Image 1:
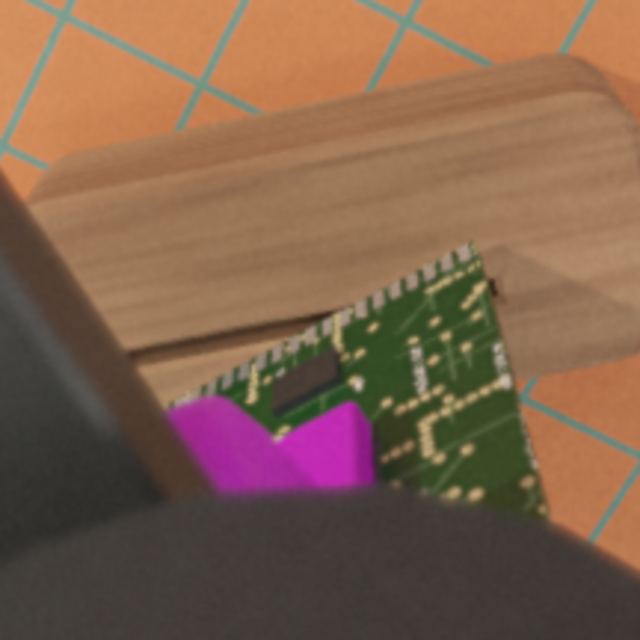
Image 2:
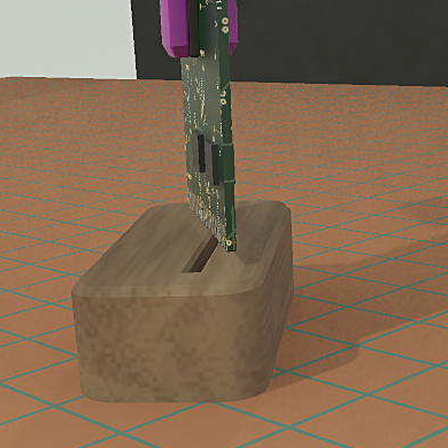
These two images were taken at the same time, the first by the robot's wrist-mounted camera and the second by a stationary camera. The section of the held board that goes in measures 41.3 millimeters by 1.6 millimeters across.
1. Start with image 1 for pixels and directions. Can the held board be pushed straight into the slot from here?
No. Turn the held board 17.9 degrees clockwise, as seen from its back end. Then guide it straight in.
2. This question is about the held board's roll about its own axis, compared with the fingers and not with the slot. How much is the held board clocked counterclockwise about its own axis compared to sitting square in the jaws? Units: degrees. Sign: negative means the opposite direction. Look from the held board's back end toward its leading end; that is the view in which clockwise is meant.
0.0
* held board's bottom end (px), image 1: (303, 338)
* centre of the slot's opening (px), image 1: (303, 328)
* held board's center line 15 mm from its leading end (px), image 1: (301, 407)
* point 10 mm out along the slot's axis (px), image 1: (301, 369)
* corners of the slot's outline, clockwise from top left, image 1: (111, 356), (495, 280), (499, 298), (116, 374)
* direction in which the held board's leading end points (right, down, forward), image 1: [0.00, -0.28, 0.96]
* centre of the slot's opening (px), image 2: (211, 241)
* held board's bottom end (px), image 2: (210, 227)
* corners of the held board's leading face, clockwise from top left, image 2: (188, 207), (196, 206), (236, 251), (226, 252)
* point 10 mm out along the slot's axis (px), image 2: (207, 185)
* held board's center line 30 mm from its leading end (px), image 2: (202, 51)
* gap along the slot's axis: 2.7 mm
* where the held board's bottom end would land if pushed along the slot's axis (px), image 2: (211, 241)
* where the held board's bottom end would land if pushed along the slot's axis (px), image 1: (304, 328)
